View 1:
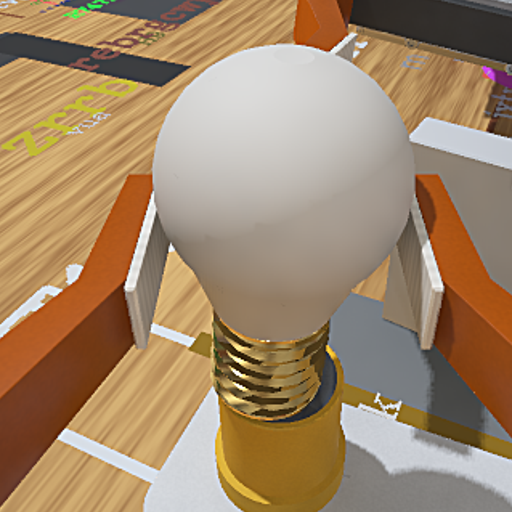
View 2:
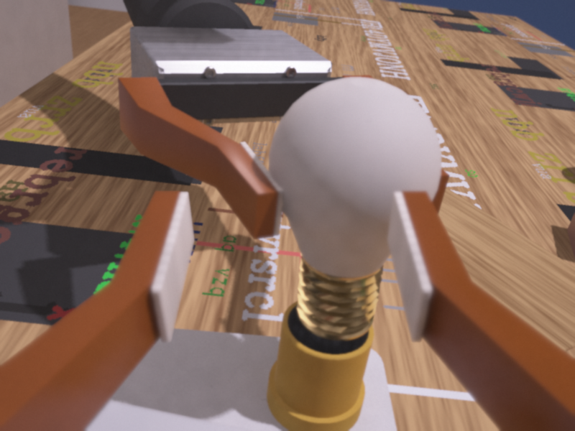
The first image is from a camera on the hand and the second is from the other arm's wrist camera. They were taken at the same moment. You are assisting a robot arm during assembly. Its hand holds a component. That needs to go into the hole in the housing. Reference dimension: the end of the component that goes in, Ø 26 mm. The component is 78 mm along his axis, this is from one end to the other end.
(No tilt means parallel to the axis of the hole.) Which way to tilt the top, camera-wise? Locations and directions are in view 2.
Away from the camera.

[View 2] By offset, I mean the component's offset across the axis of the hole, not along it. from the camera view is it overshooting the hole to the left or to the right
to the right

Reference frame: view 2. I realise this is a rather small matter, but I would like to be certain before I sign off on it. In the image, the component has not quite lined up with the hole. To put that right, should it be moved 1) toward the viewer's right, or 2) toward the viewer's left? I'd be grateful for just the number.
2

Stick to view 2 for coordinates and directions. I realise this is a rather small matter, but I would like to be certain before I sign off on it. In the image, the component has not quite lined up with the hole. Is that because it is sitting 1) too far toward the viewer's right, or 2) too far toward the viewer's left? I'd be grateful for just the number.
1

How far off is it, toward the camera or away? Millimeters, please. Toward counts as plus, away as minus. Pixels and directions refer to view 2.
-3.5 mm

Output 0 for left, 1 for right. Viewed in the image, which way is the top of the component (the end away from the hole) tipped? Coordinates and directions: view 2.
0

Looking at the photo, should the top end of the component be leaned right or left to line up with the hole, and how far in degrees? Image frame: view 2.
Right, 3.3°
